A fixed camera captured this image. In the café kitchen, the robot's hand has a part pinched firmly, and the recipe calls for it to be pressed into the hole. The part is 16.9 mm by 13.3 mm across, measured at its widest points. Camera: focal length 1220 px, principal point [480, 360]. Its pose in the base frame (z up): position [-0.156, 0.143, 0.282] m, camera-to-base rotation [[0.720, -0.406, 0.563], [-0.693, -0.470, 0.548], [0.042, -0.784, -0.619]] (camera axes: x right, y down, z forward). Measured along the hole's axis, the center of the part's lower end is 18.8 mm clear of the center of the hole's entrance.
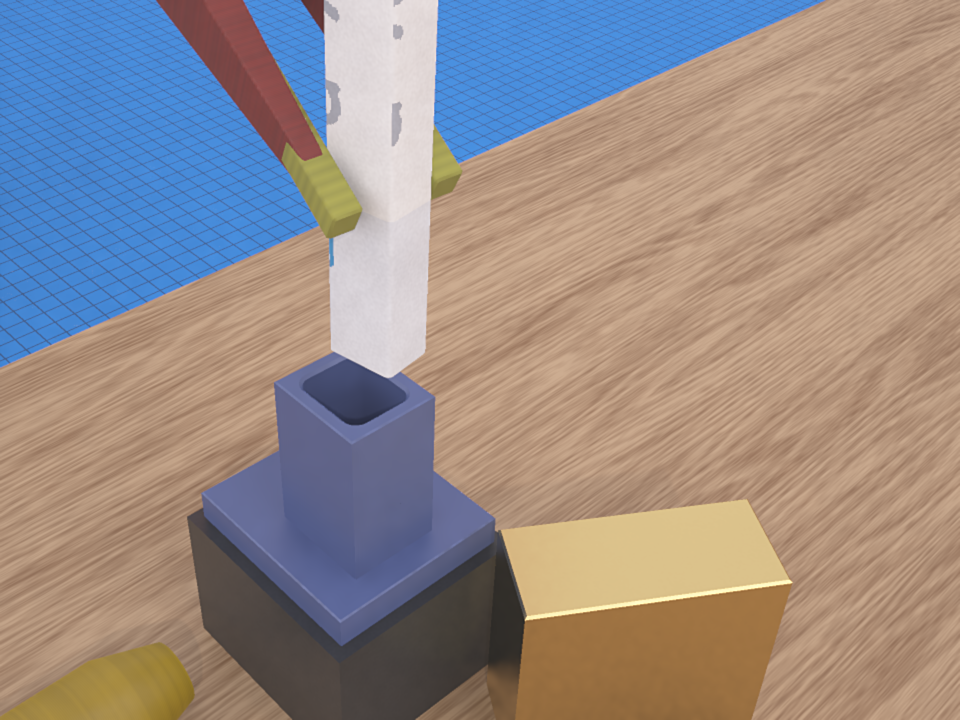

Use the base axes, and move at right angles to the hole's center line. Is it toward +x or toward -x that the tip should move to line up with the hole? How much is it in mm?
2 mm +x
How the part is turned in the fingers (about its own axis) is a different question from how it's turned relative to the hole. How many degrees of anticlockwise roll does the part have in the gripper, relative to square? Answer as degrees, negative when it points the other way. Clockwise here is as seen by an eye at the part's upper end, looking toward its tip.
19
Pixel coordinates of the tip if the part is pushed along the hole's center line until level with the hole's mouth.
[378, 415]
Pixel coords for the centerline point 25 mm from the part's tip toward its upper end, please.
[378, 252]
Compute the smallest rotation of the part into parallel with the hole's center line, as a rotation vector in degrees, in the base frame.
[1, -2, 0]
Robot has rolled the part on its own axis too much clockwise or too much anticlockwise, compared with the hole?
anticlockwise
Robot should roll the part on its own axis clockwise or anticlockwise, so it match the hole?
clockwise
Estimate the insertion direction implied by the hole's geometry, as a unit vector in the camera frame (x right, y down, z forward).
[-0.04, 0.78, 0.62]
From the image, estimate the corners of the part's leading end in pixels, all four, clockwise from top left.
[328, 349], [367, 322], [427, 351], [389, 379]
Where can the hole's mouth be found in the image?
[354, 388]
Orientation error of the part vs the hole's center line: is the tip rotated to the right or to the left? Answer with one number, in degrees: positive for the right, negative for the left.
-1
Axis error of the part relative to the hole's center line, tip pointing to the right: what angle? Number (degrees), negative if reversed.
-1
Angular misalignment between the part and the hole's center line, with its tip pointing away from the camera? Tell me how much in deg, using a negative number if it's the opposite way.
-2
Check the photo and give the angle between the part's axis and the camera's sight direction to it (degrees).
54
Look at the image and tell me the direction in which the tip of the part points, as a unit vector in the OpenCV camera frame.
[-0.06, 0.80, 0.60]
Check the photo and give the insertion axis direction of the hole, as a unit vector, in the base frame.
[0.00, 0.00, -1.00]
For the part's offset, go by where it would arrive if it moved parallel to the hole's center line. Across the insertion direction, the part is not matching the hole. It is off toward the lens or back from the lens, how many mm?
Toward the lens, 10 mm.
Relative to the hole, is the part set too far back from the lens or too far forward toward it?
Too far forward toward the lens, 10 mm.
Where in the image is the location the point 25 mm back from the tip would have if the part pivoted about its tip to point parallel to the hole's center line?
[377, 253]
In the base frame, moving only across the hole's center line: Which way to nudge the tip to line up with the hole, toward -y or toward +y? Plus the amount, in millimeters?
11 mm +y
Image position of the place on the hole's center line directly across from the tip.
[352, 323]
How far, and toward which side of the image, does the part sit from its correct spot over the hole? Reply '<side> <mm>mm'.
right 6mm
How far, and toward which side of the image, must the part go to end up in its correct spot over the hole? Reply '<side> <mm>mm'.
left 6mm
